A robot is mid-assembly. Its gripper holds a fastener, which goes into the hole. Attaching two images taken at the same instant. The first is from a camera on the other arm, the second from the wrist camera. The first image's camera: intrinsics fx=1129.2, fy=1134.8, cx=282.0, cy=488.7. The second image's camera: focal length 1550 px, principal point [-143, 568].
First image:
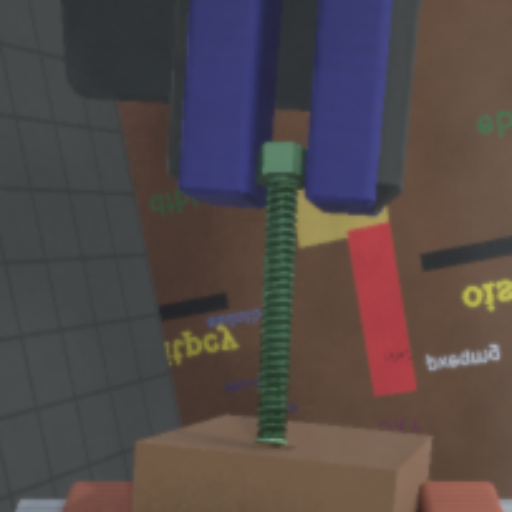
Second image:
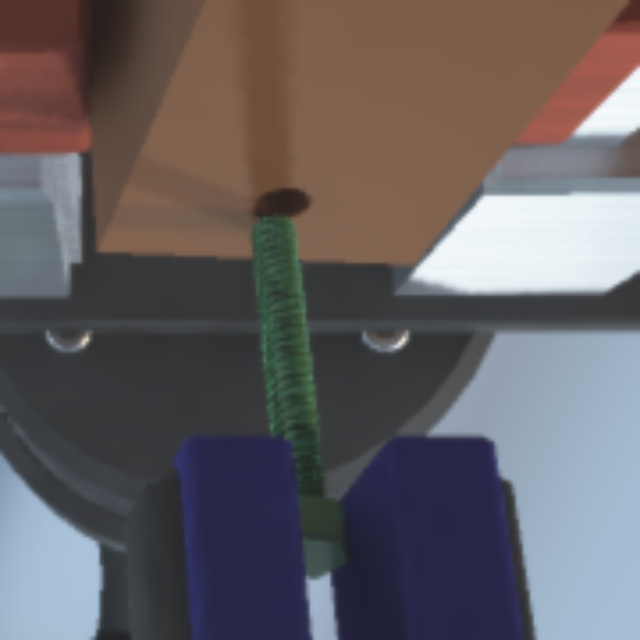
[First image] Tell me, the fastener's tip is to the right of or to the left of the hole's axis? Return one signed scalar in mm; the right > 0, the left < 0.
-0.4
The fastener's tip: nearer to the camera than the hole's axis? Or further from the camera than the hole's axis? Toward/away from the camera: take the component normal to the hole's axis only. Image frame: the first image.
Nearer
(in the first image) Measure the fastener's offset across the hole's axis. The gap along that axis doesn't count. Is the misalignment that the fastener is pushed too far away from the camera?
No
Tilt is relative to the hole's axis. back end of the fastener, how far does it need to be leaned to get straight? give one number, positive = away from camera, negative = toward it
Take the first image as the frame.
-13.1°
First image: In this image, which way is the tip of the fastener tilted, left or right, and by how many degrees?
Right, 1.7 degrees
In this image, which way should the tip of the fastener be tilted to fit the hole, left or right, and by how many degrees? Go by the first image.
Left, 1.7 degrees
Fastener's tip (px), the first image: [271, 444]
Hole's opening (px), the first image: [275, 446]
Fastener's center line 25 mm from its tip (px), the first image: [283, 167]
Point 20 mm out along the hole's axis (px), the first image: [292, 220]
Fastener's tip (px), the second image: [272, 228]
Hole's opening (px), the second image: [281, 204]
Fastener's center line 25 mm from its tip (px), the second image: [305, 537]
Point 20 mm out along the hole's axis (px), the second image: [310, 483]
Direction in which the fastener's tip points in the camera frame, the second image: [0.06, -0.85, 0.53]
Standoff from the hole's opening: 0.4 mm
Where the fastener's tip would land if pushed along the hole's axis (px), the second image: [272, 222]
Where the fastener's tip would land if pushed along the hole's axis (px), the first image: [270, 449]
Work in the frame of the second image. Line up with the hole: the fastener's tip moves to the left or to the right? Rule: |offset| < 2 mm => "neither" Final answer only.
neither
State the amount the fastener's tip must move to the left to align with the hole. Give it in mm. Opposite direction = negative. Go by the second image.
-0.7
